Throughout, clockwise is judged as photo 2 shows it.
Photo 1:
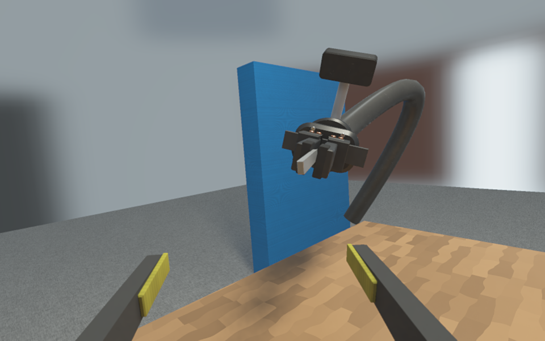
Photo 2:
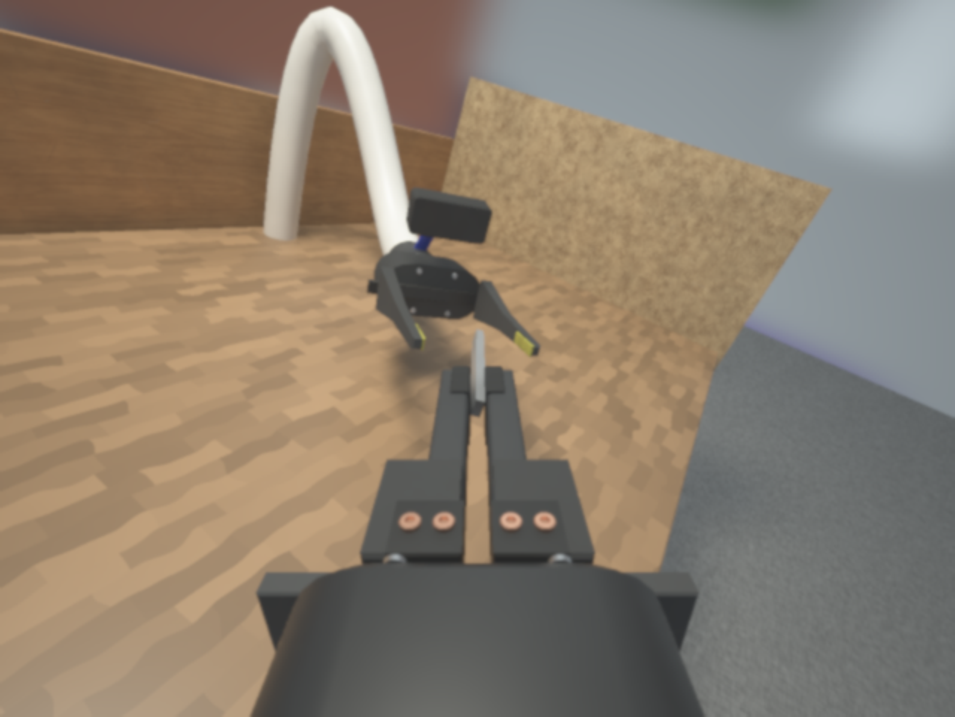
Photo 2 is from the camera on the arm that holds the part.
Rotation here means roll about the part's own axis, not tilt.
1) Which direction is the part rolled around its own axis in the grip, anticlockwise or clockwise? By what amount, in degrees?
Clockwise, 17 degrees

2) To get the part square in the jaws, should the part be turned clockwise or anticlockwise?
Anticlockwise

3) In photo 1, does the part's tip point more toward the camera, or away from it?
Toward
